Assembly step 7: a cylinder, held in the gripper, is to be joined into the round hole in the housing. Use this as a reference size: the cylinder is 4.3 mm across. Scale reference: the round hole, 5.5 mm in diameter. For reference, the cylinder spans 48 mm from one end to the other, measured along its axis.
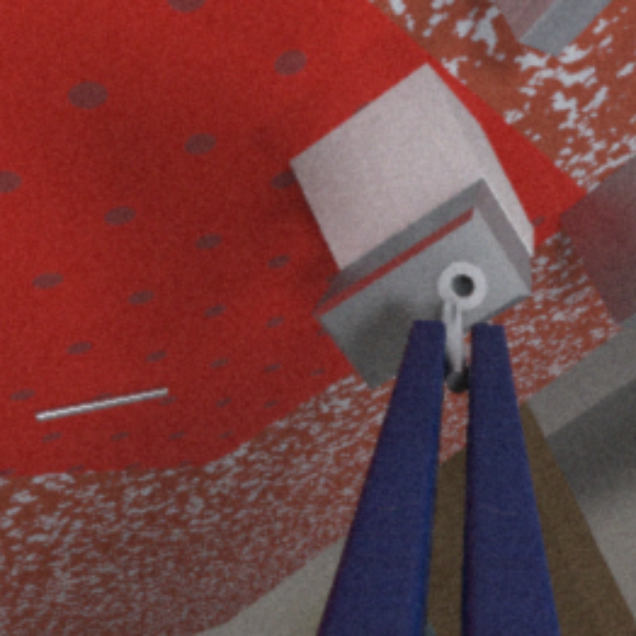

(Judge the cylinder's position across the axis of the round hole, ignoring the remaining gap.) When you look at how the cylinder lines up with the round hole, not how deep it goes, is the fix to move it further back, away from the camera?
No

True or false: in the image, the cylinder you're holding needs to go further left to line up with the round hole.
False

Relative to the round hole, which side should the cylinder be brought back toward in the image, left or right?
Right

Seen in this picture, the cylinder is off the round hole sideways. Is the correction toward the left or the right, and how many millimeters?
Toward the right, 1.2 mm

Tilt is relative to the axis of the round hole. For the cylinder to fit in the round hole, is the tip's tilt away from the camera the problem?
Yes

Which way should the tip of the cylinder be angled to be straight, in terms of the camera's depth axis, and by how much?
Toward the camera, 5°

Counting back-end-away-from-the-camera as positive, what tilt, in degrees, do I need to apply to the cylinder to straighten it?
5 degrees

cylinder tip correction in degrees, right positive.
6

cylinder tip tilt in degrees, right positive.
-6
